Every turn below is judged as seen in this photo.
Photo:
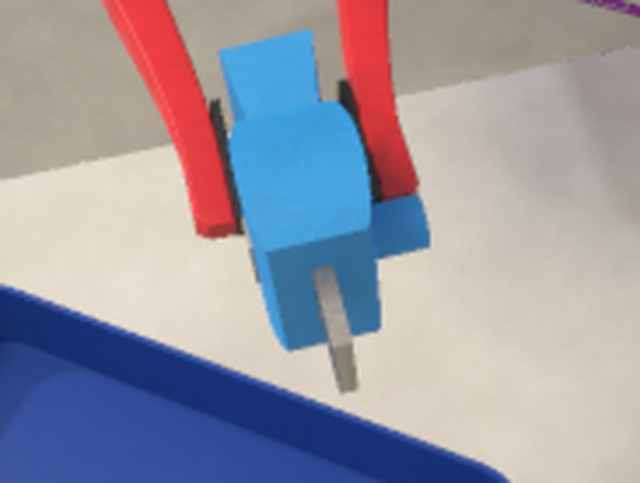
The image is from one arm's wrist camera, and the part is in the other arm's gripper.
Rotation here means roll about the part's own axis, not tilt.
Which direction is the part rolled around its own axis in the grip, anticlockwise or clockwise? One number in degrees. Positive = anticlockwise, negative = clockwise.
6
